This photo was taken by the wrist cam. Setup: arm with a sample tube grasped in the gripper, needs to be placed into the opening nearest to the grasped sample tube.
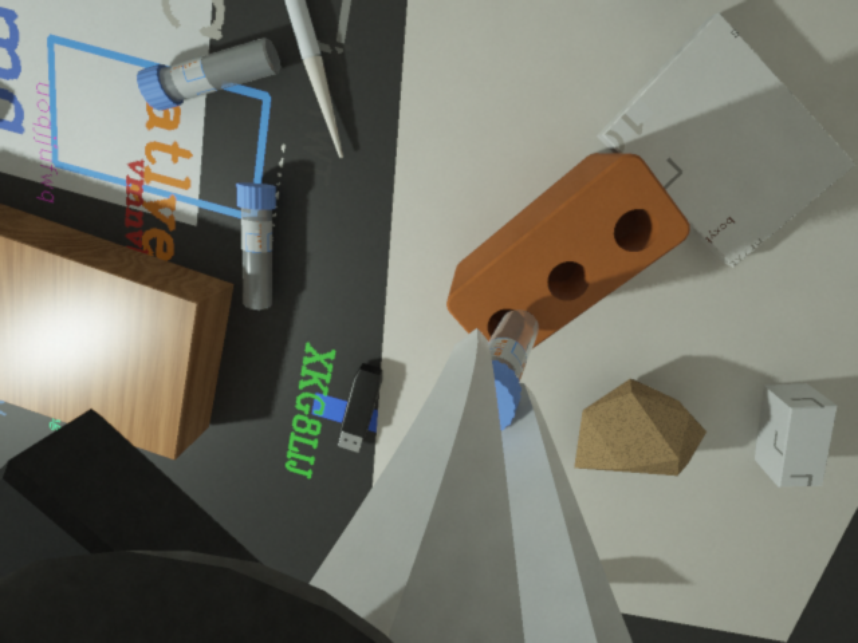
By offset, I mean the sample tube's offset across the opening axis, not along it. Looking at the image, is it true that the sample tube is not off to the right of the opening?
No

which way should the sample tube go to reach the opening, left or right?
left

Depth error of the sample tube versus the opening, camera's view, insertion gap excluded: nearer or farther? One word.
nearer

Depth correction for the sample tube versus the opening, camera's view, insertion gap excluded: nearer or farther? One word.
farther

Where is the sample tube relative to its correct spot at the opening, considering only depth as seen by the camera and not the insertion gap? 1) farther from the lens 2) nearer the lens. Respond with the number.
2

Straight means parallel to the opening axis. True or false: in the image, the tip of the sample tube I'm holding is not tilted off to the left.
True
